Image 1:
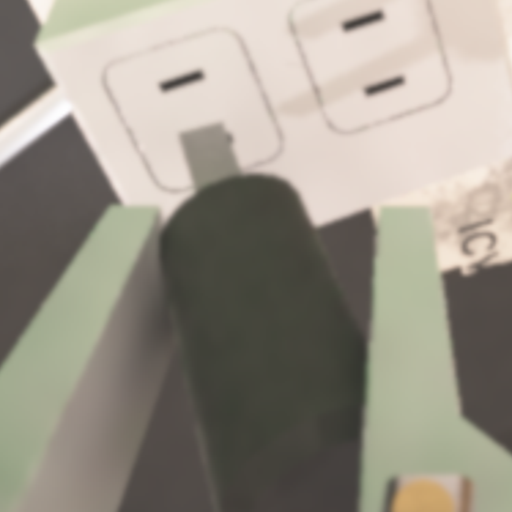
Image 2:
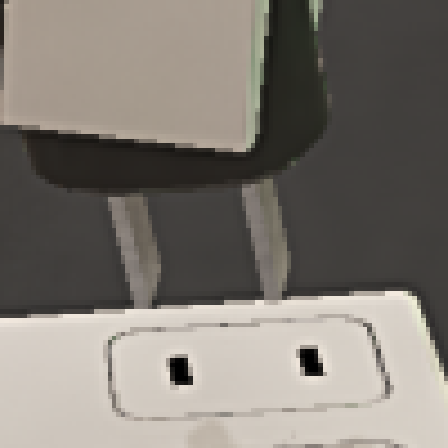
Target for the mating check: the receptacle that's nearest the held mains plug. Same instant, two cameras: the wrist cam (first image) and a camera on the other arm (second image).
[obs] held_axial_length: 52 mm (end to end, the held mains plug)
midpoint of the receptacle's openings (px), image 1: [197, 113]
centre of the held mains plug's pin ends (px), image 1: [204, 162]
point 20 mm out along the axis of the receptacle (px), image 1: [191, 202]
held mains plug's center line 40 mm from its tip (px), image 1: [287, 411]
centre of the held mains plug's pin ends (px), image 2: [213, 288]
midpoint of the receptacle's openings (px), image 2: [245, 366]
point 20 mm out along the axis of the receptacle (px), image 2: [238, 173]
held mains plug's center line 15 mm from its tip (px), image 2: [184, 158]
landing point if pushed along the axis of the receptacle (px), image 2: [216, 370]
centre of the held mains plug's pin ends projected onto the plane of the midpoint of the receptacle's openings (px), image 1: [205, 126]

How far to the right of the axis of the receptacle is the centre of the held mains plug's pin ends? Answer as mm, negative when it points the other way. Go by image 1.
1.4

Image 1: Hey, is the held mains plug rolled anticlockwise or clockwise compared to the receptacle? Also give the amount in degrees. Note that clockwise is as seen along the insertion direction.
clockwise, 15°

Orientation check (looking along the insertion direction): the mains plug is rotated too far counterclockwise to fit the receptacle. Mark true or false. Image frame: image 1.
False

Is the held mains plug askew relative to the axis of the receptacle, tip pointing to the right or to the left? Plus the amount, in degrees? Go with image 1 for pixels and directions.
left, 14°

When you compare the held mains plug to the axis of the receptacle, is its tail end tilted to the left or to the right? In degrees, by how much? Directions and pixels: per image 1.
right, 14°

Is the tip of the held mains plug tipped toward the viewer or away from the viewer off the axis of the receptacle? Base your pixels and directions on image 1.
toward

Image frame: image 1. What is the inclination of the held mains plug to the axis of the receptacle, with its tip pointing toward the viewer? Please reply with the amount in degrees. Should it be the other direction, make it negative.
4

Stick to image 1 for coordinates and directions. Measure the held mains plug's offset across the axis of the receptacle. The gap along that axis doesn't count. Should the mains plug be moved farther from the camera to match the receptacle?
No

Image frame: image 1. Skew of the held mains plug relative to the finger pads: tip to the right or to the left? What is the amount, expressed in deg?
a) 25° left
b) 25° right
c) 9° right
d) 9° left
a
